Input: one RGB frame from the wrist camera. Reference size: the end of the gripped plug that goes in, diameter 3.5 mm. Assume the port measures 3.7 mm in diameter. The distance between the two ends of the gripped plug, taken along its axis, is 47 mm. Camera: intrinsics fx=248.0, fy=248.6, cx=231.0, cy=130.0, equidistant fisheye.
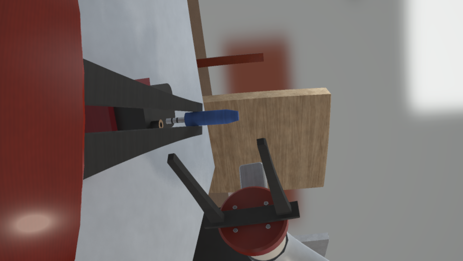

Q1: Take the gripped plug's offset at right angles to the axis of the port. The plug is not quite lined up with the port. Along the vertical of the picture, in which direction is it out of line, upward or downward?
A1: Upward

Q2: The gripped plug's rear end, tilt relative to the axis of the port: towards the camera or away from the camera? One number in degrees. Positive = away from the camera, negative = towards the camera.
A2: 1

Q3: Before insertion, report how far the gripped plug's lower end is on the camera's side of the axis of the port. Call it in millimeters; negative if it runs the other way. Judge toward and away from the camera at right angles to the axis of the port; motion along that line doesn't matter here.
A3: 8.8

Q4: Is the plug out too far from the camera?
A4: No

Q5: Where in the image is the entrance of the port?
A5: (161, 124)

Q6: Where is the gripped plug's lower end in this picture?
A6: (166, 121)

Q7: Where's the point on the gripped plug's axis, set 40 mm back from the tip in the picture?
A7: (226, 116)

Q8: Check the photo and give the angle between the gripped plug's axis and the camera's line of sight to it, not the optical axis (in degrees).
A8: 68 degrees

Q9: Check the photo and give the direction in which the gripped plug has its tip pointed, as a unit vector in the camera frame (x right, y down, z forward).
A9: [-0.99, 0.06, 0.12]

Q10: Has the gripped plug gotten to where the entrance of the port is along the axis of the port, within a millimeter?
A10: no

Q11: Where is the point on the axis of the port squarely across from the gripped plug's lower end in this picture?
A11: (171, 124)

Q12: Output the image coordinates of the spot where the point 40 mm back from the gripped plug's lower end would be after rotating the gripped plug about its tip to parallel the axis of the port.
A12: (226, 116)

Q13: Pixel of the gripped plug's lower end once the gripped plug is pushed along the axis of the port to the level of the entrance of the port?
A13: (155, 122)
